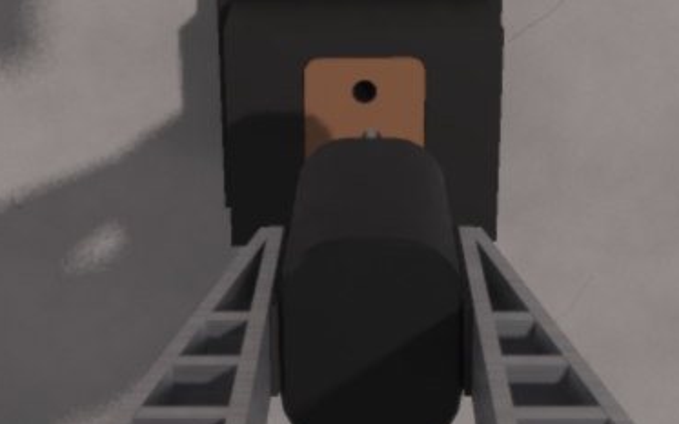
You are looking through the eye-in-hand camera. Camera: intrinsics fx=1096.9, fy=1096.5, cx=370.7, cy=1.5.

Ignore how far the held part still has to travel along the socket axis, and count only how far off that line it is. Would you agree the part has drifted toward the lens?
Yes

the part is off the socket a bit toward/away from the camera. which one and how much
toward, 6 mm

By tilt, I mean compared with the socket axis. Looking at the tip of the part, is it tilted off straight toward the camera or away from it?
Away

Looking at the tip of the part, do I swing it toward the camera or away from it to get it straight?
Toward

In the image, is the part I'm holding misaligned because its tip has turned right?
Yes
